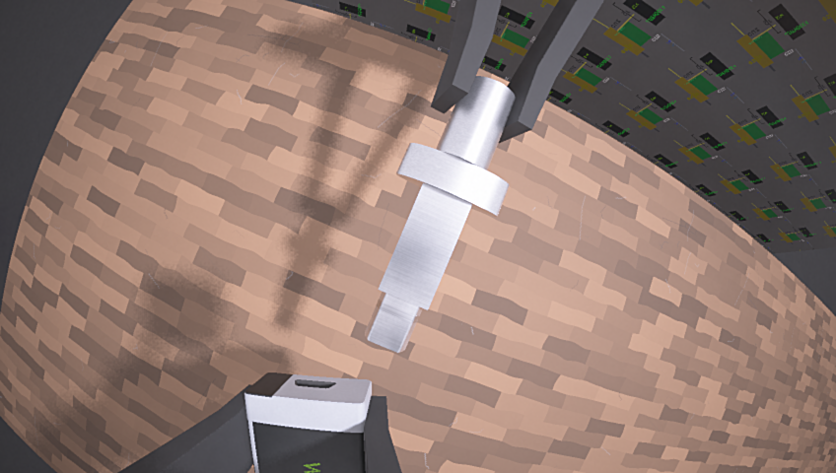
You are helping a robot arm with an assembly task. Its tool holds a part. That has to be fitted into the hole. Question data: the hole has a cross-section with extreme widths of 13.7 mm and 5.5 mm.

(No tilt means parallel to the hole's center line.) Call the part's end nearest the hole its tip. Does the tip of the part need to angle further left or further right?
Further right

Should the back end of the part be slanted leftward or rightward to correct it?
It should be slanted leftward.

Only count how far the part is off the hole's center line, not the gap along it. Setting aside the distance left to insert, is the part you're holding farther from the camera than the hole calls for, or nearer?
Nearer

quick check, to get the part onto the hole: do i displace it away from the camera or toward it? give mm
away from the camera, 13 mm

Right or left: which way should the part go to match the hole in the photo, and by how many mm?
Left, 23 mm
